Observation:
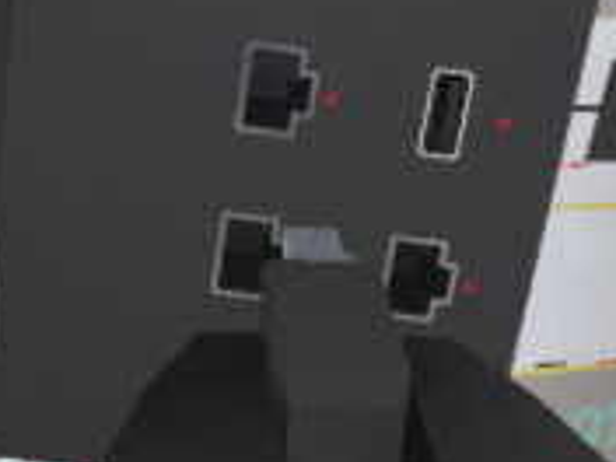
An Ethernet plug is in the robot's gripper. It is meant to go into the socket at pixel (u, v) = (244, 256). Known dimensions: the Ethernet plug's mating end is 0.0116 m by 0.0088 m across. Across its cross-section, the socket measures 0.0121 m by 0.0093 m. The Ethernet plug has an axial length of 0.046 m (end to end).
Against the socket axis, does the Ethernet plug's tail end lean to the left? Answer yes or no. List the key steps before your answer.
Tip at (308, 270)
30 mm back along its center line: (328, 384)
If it were straight, that would be at (318, 390)
The difference has a component of 10.2 px to the right
At about 9.47 px/mm, that's 10.2 / 9.47 = 1.1 mm
Its tail end leans asin(1.1 / 30) = 2° that way, so its tip points to the left
Answer: No
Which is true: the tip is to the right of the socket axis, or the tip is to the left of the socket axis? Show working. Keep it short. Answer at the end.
Tip at (308, 270), socket at (244, 256)
Gap along the axis ≈ 32.2 mm
Pushed straight in, it lands at (300, 177)
Its miss has a component of 58.4 px to the right
Scale that way ≈ 6.71 px/mm
Offset = 58.4 / 6.71 = 8.7 mm
Answer: Right
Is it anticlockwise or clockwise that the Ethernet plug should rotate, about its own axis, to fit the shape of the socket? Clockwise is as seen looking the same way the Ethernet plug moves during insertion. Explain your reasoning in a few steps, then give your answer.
Across its tip, its midline runs from (273, 269) to (343, 270)
Matched to the socket, that would run from (274, 266) to (343, 274)
So it's rolled about 6° anticlockwise
Answer: Clockwise
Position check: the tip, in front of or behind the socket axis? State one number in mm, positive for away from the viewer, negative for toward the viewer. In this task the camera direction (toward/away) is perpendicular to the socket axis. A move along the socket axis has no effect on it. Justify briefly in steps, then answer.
Tip at (308, 270), socket at (244, 256)
Gap along the axis ≈ 32.2 mm
Pushed straight in, it lands at (300, 177)
Its miss has a component of 76.9 px toward the viewer
Scale that way ≈ 6.19 px/mm
Offset = 76.9 / 6.19 = 12.4 mm
Answer: -12.4
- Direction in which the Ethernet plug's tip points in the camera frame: [0.00, -0.32, 0.95]
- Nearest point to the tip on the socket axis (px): (243, 359)
